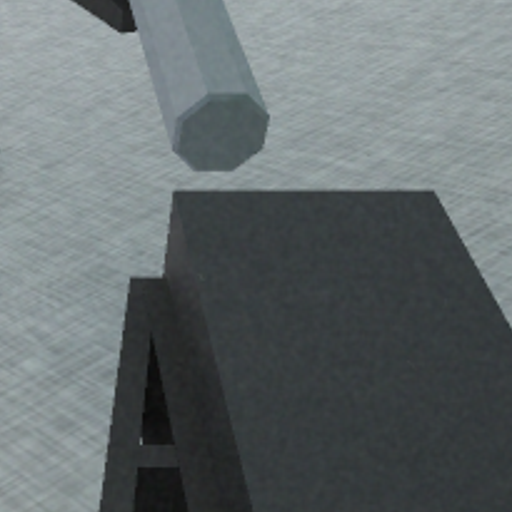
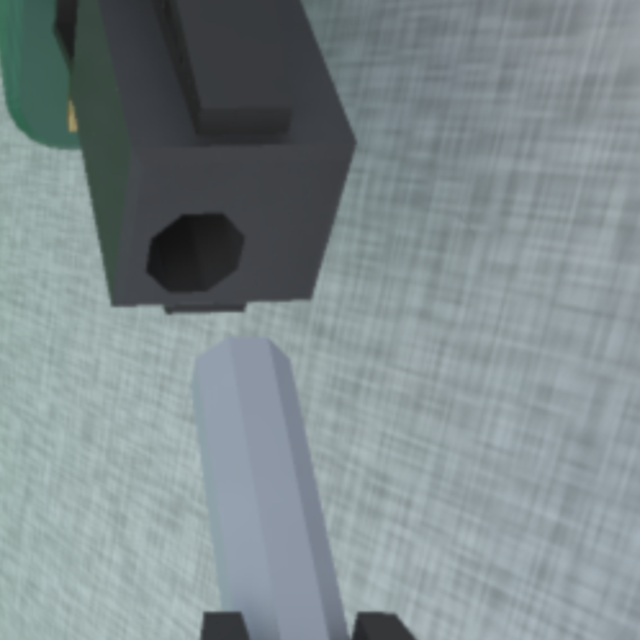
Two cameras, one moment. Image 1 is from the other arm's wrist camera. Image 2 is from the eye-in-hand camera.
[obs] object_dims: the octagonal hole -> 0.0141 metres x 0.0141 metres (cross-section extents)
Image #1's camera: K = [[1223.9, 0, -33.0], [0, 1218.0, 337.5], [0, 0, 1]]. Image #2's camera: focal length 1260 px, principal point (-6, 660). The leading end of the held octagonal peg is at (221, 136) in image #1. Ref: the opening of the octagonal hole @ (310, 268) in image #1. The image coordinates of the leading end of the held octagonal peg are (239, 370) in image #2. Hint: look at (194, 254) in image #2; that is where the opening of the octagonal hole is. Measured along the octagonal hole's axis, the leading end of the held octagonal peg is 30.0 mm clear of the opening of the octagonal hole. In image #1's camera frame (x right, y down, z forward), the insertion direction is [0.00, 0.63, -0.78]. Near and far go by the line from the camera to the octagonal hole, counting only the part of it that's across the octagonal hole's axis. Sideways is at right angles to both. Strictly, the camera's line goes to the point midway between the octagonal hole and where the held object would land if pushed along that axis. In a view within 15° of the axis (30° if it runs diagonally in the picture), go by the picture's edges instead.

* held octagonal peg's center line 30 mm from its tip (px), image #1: (182, 23)
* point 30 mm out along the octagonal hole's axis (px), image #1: (260, 136)
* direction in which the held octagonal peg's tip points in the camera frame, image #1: [0.04, 0.68, -0.73]
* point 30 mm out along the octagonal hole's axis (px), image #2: (231, 398)
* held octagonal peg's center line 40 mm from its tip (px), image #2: (281, 608)
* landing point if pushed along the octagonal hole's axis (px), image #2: (200, 225)
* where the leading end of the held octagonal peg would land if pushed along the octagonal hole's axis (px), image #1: (264, 268)

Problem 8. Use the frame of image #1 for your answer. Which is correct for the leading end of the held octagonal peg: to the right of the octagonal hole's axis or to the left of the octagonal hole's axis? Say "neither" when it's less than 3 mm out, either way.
left

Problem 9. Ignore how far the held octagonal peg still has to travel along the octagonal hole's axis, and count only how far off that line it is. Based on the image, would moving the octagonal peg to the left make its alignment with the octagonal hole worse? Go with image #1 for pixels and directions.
Yes

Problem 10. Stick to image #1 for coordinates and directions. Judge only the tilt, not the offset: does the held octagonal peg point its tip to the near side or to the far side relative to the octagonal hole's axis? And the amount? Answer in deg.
far side, 4.9°

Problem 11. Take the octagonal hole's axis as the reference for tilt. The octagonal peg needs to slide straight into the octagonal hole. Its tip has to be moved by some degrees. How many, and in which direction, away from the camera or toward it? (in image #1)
4.9 degrees, toward the camera.

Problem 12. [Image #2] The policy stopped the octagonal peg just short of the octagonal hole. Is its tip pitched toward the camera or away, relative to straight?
Its tip is pitched away from the camera.

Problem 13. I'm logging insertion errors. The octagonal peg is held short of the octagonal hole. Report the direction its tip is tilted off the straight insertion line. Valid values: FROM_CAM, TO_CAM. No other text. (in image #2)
FROM_CAM

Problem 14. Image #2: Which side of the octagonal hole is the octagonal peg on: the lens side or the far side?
the lens side
